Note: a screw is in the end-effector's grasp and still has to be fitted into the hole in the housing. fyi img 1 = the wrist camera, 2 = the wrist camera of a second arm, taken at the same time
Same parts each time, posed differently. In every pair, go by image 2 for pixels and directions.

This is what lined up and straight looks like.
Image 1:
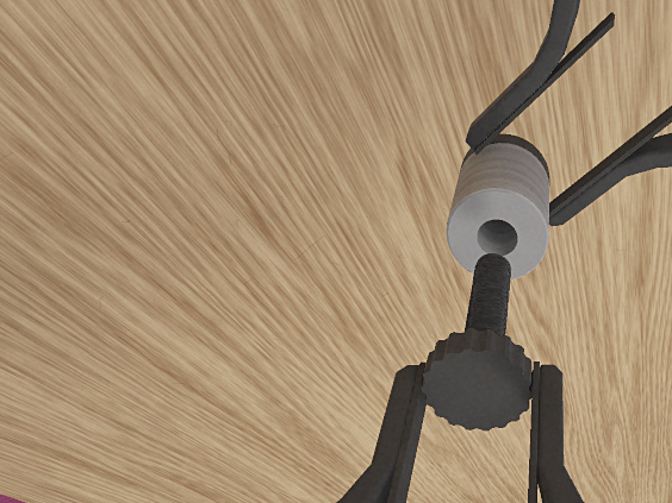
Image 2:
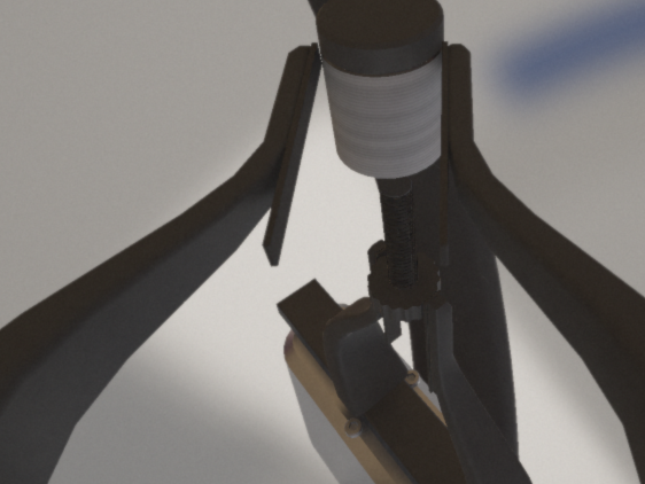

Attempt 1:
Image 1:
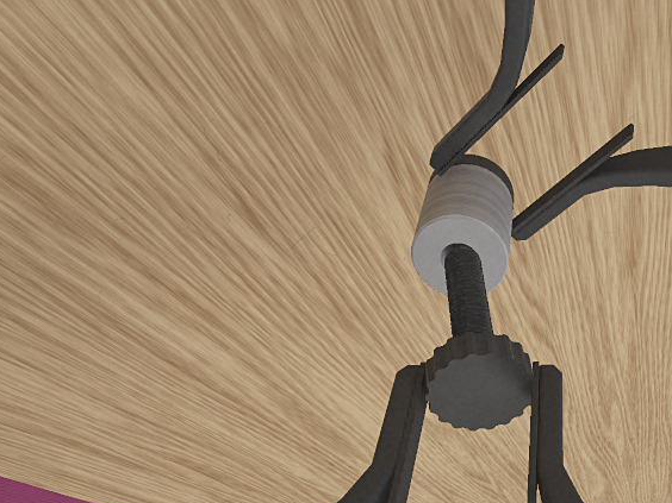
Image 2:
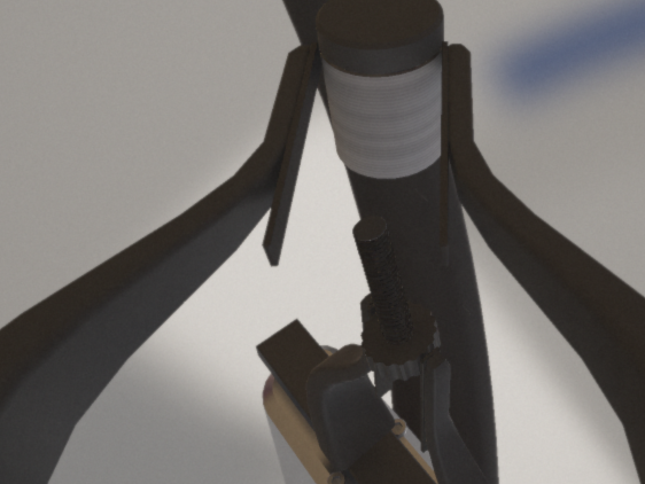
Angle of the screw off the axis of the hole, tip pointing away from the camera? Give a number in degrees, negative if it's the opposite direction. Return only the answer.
+8
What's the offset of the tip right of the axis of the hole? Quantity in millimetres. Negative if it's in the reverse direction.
-5.1
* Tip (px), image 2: (369, 227)

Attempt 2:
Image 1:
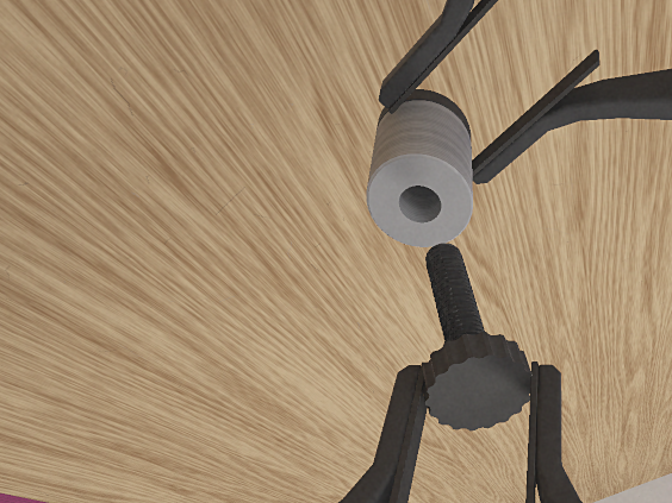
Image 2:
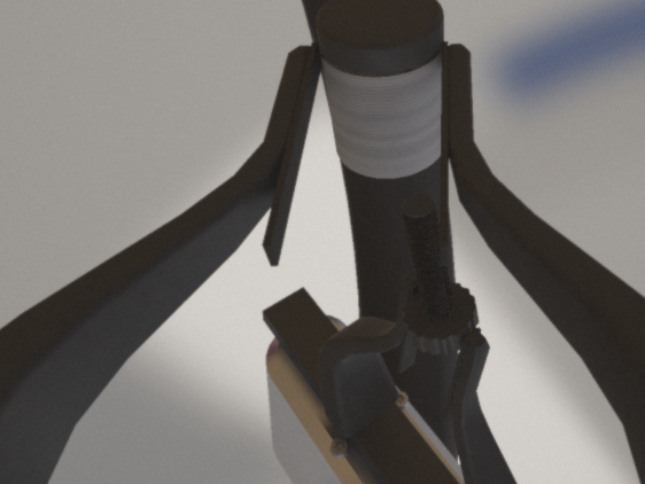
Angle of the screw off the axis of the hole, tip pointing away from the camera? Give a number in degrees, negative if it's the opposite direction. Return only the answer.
+8
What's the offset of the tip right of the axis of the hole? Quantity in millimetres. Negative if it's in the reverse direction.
+3.6
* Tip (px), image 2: (418, 204)

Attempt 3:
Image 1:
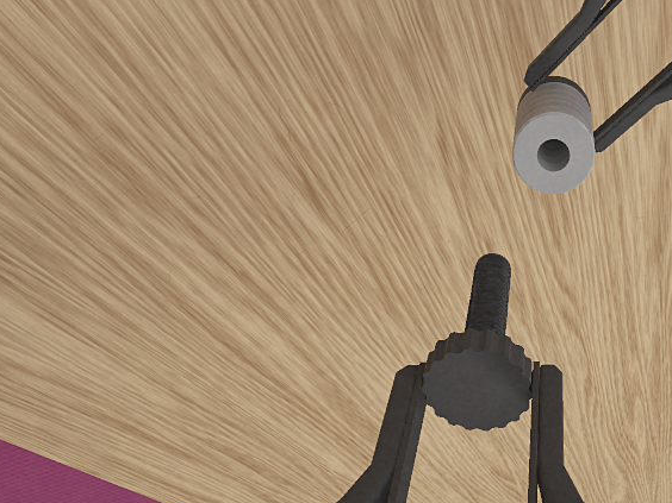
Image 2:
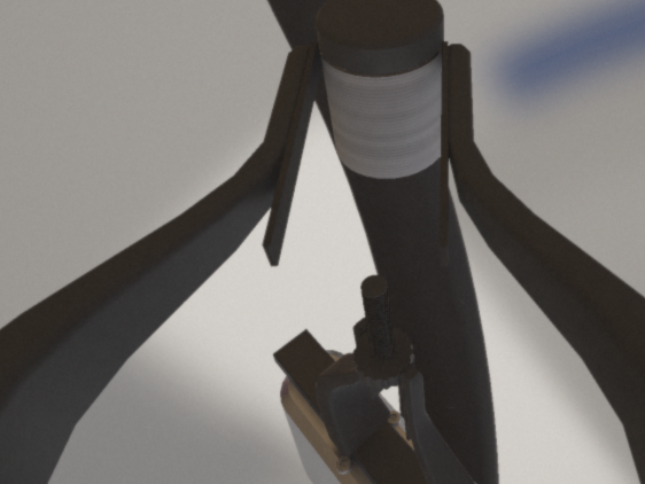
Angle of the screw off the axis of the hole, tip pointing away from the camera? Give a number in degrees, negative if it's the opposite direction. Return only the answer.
0
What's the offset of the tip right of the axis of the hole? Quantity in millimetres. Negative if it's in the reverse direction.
-6.2
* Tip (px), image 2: (373, 285)
